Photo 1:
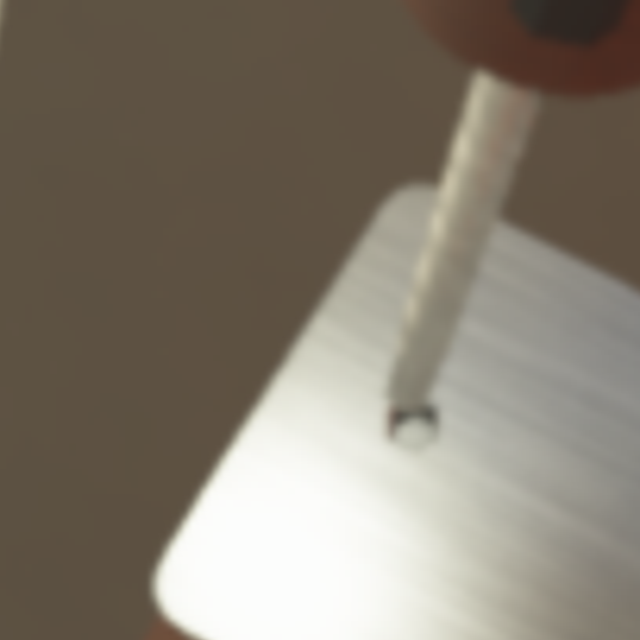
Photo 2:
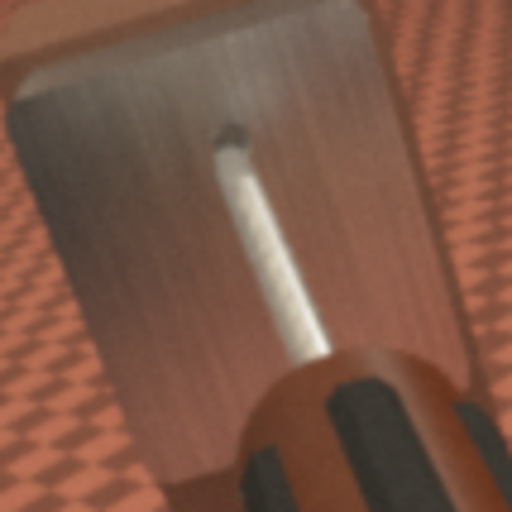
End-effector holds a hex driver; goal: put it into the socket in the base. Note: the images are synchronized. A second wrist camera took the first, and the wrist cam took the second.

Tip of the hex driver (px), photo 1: (408, 391)
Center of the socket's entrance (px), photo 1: (413, 423)
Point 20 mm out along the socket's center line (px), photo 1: (400, 340)
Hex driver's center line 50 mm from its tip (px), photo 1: (506, 93)
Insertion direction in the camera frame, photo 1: [-0.13, 0.44, 0.89]
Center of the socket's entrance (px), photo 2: (230, 143)
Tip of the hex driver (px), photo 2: (230, 161)
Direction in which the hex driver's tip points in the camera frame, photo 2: [-0.26, -0.52, 0.82]
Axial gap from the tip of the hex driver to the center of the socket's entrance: 8.2 mm
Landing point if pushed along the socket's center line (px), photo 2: (230, 142)
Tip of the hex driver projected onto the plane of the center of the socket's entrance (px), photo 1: (413, 423)
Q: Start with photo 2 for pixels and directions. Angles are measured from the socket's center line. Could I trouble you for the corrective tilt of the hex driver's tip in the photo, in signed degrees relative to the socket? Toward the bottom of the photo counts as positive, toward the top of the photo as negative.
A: +5°
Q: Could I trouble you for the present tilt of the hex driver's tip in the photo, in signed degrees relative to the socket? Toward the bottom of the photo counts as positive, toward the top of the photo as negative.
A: -5°
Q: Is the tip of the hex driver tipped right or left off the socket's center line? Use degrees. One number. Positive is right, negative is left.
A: -8
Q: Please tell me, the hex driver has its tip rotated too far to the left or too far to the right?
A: Too far to the left.
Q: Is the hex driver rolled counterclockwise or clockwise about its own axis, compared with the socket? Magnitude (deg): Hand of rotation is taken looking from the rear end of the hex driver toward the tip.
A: Unclear from this view: somewhere between 31° clockwise and 0°. A closer look or another angle would help.
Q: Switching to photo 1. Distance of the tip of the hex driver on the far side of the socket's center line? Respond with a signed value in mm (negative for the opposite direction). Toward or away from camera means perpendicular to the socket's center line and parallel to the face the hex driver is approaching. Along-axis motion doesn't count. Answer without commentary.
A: 0.0
